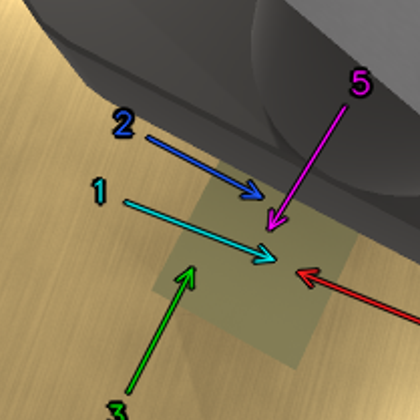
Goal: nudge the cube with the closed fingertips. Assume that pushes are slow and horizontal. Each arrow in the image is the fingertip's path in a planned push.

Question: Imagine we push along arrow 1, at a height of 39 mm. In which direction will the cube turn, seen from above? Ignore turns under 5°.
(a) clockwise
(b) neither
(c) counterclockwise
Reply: b
